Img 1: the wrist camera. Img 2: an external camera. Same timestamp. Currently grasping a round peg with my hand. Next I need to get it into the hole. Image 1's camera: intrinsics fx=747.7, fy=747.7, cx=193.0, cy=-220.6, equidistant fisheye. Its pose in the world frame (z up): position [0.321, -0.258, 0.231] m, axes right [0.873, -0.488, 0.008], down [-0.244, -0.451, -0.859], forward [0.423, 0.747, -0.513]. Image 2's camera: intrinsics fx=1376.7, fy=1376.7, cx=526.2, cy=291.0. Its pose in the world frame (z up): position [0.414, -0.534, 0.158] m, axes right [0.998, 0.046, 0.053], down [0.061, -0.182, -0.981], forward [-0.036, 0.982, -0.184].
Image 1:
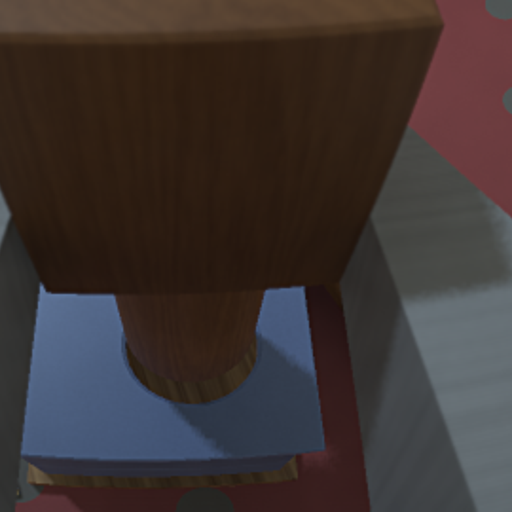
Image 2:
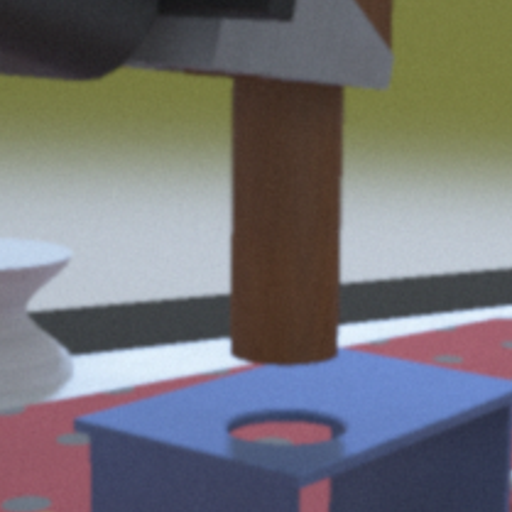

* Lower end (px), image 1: [189, 323]
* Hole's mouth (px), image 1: [191, 343]
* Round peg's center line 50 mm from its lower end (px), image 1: [188, 223]
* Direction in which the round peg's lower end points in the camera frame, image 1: [0.00, 0.86, 0.51]
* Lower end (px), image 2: [284, 353]
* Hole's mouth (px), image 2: [286, 425]
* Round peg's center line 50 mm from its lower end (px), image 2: [287, 143]
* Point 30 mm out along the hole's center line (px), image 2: [289, 304]
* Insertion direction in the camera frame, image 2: [-0.05, 0.98, 0.18]
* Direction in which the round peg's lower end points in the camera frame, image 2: [-0.05, 0.98, 0.18]
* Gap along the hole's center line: 18.1 mm
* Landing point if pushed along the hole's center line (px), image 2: [282, 425]
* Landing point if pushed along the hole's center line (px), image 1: [189, 346]

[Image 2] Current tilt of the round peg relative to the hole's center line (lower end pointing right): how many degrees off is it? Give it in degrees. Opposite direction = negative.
0

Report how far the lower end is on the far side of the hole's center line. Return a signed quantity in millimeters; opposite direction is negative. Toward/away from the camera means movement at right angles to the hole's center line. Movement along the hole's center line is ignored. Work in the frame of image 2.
-0.2

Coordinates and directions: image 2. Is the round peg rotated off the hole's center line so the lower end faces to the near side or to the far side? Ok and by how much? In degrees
0°

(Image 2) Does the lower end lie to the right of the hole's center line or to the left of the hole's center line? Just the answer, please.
Left
